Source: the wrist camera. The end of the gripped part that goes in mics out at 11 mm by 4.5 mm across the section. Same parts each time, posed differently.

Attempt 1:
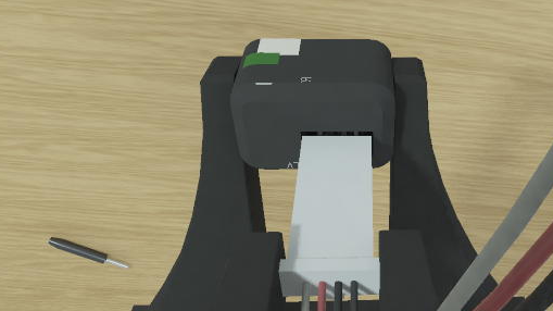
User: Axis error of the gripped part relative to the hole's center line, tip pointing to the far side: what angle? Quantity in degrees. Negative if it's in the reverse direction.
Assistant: 0
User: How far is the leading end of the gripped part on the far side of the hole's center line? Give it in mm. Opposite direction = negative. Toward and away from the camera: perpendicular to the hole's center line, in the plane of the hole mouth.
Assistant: 0.0
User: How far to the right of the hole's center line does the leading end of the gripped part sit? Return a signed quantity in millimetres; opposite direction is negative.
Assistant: 0.0
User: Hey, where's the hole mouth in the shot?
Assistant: [337, 144]
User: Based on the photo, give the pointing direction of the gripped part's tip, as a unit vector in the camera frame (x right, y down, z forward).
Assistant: [-0.06, -0.66, 0.75]

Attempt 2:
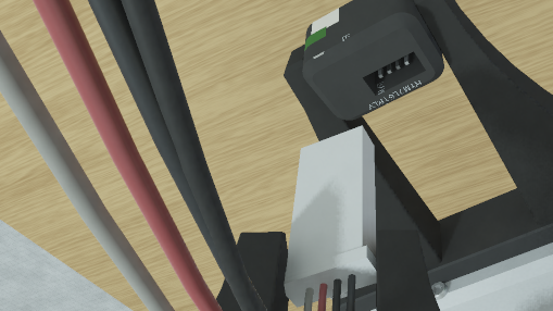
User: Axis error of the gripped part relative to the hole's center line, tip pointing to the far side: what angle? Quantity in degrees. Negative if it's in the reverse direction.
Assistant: 3
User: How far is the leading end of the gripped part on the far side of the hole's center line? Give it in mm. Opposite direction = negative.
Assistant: -3.5
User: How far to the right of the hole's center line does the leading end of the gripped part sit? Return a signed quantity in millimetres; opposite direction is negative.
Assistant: -10.5
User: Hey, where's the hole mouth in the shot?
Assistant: [394, 74]
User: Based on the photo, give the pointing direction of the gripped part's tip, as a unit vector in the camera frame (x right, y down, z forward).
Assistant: [-0.06, -0.66, 0.75]

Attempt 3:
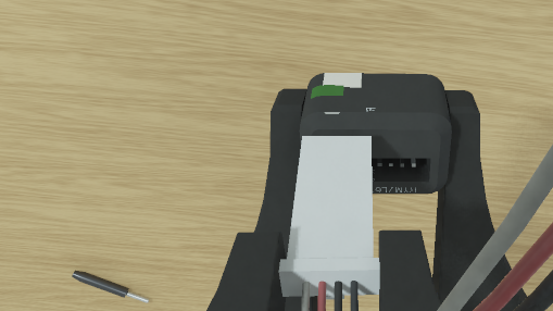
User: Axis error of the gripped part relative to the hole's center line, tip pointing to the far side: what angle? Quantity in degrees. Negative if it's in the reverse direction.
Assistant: -4
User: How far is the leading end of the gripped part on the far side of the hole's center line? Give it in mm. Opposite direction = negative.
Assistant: -6.7
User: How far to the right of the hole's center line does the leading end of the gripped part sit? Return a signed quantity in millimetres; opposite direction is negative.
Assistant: -10.1
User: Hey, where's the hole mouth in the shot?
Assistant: [396, 170]
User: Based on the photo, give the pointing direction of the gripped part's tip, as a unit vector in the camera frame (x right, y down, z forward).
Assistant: [-0.06, -0.66, 0.75]

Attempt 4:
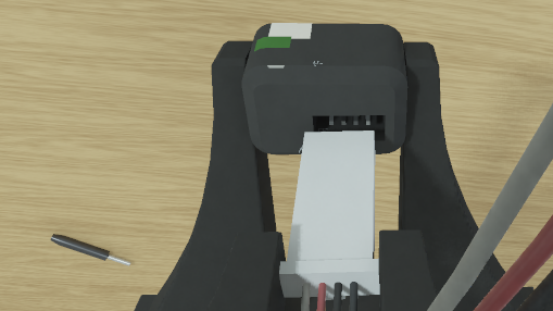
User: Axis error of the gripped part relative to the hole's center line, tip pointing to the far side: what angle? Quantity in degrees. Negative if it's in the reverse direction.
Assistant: -3
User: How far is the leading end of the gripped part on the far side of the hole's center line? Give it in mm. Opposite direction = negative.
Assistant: 1.5
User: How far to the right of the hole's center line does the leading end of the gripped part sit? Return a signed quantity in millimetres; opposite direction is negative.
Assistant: -1.4
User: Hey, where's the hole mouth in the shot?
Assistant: [349, 128]
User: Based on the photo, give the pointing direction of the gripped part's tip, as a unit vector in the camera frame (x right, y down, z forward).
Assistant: [-0.03, -0.69, 0.72]

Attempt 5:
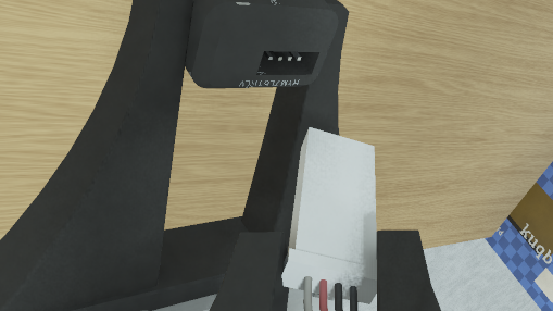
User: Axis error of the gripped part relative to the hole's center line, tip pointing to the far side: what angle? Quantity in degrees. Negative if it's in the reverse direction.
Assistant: 24
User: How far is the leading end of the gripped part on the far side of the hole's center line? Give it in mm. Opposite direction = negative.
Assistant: -1.3
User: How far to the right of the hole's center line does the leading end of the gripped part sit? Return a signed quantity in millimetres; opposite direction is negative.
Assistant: -1.6
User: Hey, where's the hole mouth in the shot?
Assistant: [288, 63]
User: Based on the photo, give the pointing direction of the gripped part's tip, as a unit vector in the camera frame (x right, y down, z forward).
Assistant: [-0.06, -0.66, 0.75]
